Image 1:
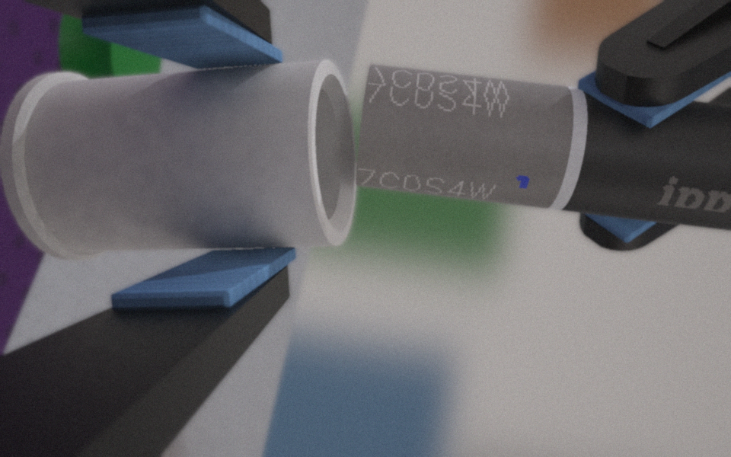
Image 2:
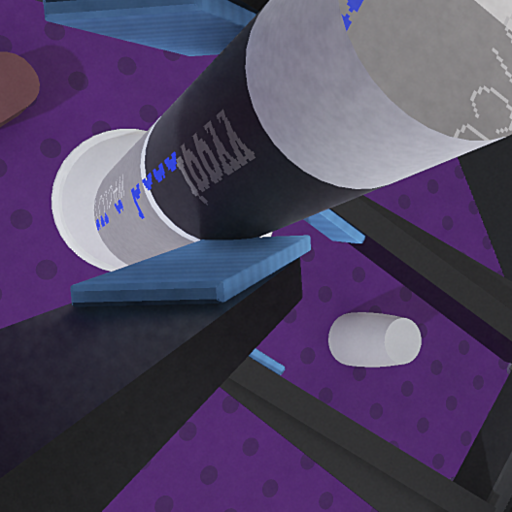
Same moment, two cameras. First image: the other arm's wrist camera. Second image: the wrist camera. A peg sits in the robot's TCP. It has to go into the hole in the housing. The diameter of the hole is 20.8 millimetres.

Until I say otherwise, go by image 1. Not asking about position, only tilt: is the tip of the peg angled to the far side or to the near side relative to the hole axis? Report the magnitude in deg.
8° to the near side
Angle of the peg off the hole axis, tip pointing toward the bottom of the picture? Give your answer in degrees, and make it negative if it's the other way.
-10
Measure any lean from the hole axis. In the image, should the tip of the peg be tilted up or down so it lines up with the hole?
down
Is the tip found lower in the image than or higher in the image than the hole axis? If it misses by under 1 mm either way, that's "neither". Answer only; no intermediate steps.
higher
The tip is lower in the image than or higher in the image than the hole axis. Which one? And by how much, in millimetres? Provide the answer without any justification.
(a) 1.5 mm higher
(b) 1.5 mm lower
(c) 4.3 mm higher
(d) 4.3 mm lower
c
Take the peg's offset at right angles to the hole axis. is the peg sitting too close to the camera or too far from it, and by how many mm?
too far from the camera, 6.6 mm
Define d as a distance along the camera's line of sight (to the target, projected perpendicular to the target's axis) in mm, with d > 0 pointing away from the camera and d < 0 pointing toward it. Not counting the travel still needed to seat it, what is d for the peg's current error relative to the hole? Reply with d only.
6.6
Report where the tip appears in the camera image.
(363,125)
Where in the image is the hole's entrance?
(337,154)
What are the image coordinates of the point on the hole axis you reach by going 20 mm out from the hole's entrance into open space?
(465,147)
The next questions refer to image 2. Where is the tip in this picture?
(158,212)
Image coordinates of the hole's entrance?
(198,211)
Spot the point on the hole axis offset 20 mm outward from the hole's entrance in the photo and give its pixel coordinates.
(241,217)
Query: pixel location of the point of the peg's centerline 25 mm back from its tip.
(203,181)
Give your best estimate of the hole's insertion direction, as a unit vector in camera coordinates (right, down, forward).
[-0.55, -0.06, 0.83]
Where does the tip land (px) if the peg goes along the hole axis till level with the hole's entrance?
(153,211)
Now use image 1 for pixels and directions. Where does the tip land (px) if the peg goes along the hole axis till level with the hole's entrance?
(345,126)
